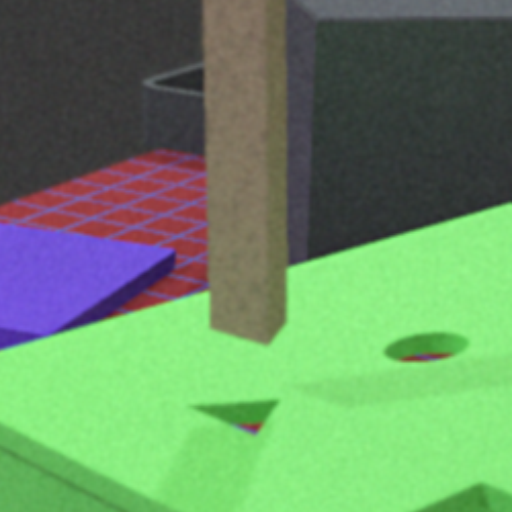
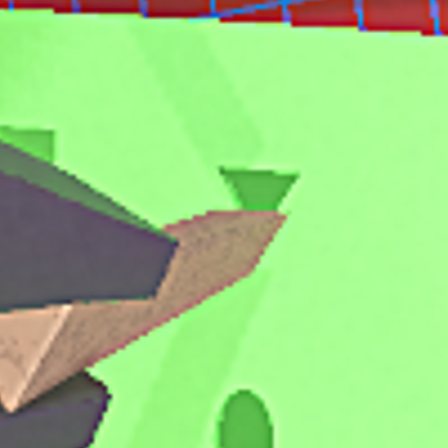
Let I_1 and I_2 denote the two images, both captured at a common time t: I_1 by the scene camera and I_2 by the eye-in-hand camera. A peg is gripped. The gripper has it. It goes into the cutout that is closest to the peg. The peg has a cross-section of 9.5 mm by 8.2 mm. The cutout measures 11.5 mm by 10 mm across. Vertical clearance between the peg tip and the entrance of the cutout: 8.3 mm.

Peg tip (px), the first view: (255, 332)
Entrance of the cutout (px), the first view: (241, 413)
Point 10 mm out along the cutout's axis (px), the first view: (243, 331)
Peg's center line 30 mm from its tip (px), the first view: (252, 74)
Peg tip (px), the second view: (253, 231)
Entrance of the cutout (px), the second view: (256, 195)
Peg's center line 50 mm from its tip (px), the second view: (143, 279)
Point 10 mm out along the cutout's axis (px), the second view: (235, 199)
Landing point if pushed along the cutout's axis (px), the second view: (270, 227)
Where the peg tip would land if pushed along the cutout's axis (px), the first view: (253, 399)
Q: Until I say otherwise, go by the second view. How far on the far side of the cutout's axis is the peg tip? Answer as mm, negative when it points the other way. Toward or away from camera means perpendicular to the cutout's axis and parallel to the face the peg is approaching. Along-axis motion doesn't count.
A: -0.8
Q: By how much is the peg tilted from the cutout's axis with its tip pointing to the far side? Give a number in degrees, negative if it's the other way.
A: 3
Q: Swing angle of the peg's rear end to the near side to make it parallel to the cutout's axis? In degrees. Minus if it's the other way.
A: -3
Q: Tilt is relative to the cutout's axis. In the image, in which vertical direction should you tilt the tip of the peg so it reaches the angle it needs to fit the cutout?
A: Down
